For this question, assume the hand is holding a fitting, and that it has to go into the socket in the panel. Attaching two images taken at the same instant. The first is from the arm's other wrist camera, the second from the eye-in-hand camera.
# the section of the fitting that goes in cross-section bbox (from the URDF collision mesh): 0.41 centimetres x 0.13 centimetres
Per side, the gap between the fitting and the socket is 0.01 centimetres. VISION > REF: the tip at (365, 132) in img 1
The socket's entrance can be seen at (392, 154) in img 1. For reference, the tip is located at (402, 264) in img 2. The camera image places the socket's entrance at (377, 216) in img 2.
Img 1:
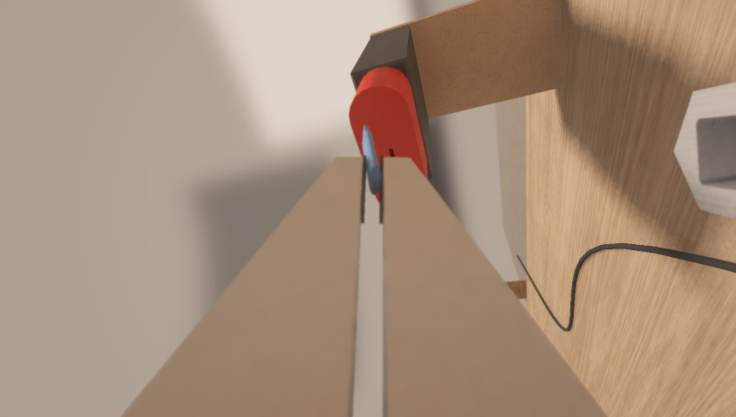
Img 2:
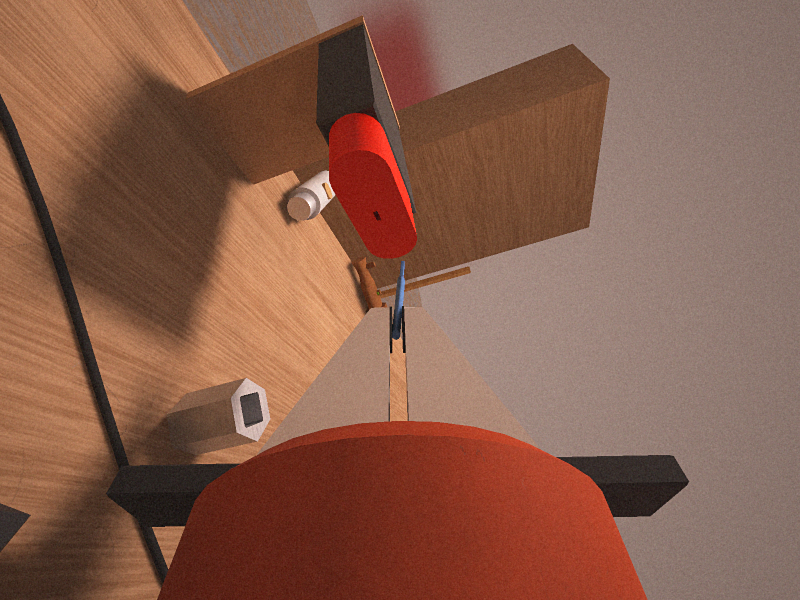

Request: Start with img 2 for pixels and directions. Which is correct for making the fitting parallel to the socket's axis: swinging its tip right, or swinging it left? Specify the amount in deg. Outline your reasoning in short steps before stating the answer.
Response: Tip at (402, 264)
20 mm back along its center line: (398, 313)
If it were straight, that would be at (410, 311)
The difference has a component of 12.3 px left
At about 3.08 px/mm, that's 12.3 / 3.08 = 4.0 mm
Its rear end leans asin(4.0 / 20) = 12° that way, so its tip points right
So: 12 degrees left
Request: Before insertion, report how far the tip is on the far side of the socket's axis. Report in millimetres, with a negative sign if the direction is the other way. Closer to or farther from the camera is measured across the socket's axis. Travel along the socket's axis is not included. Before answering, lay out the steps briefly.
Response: Img 2: tip at (402, 264), socket at (377, 216)
Img 1: tip at (365, 132), socket at (392, 154)
Let g be the gap along the axis, d the offset away from img 2's camera, and s the offset to the right in img 2
s ≈ 6.5 mm
In img 2 it looks 17.5 mm out along the axis: 0.66 g + 0.75 d - 0.03 s = 17.5
In img 1 it looks -5.4 mm out along the axis: 0.48 g - 0.87 d + 0.12 s = -5.4
Solving: g = 11.5 mm, d = 13.5 mm
So: +13.5
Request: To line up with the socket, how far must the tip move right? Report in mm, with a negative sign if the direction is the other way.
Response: -6.5
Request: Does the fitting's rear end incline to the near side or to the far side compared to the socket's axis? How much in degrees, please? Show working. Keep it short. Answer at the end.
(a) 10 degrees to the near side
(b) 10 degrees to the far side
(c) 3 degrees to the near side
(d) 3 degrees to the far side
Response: Tip at (402, 264)
20 mm back along its center line: (398, 313)
If it were straight, that would be at (410, 311)
The difference has a component of 1.7 px to the far side
At about 1.68 px/mm, that's 1.7 / 1.68 = 1.0 mm
Its rear end leans asin(1.0 / 20) = 3° that way, so its tip points to the near side
So: d
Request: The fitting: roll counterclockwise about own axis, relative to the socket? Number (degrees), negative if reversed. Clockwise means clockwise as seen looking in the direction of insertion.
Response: -18
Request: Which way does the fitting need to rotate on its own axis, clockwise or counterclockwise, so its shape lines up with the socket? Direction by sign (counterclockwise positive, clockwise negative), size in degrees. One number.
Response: +18
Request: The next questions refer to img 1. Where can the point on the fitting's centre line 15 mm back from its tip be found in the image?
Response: (369, 154)
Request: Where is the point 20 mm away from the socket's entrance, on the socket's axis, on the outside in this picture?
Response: (387, 188)
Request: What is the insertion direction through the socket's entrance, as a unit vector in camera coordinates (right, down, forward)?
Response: [0.12, -0.61, 0.78]
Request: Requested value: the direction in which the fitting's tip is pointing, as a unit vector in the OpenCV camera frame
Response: [-0.08, -0.57, 0.82]
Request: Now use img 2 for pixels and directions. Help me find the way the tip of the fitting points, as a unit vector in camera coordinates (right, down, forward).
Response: [0.08, -0.85, 0.52]
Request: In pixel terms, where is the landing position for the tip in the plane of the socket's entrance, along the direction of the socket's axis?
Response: (399, 241)
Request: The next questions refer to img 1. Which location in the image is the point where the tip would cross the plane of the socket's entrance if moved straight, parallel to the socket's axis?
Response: (370, 116)
